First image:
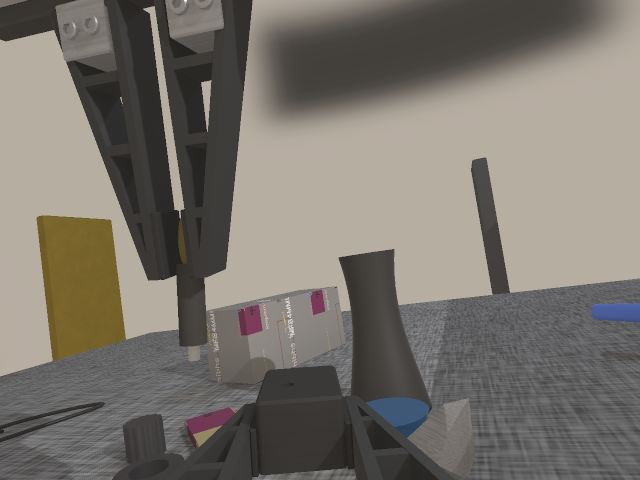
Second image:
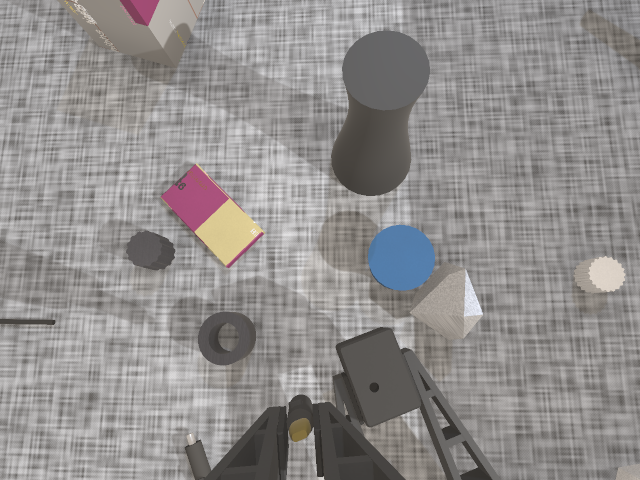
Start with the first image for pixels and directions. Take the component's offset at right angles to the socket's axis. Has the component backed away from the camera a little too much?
Yes
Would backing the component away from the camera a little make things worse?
Yes
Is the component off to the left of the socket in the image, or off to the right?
It's off to the left.
